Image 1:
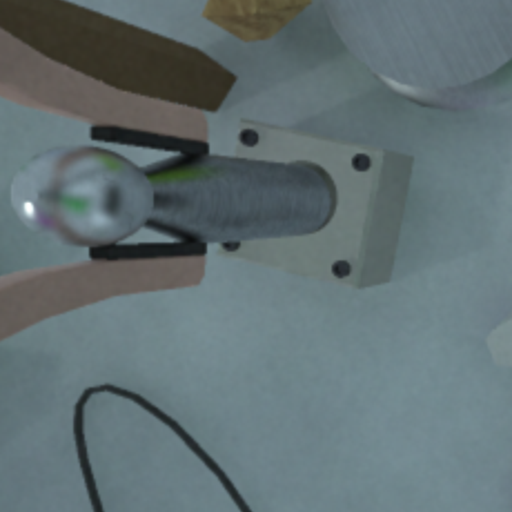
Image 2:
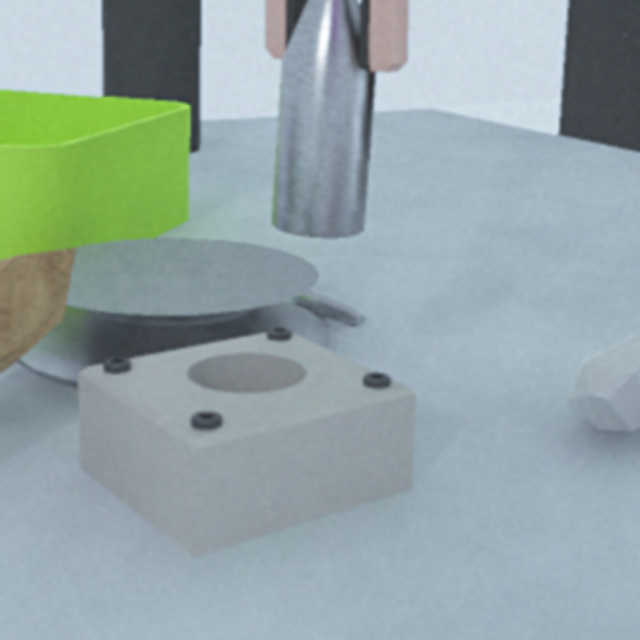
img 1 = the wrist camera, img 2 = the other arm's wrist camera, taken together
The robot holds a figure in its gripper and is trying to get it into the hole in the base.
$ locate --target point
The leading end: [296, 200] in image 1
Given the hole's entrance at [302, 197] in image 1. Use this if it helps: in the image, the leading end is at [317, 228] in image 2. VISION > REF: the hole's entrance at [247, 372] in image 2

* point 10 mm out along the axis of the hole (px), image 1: [279, 196]
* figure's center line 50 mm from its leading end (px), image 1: [109, 197]
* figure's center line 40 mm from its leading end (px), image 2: [332, 26]
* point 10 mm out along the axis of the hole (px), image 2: [248, 323]
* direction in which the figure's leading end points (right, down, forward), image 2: [-0.09, 0.97, 0.21]
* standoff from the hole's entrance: 27 mm
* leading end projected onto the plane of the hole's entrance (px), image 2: [314, 354]
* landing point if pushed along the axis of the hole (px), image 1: [354, 203]

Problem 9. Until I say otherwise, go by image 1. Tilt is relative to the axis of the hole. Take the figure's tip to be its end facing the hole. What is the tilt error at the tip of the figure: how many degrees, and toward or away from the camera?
2° away from the camera

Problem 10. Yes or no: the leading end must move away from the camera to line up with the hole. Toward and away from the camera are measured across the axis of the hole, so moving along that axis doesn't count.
yes

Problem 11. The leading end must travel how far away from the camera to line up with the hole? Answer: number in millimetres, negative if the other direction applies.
17

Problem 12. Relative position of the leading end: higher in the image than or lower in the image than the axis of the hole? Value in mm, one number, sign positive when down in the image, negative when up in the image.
1
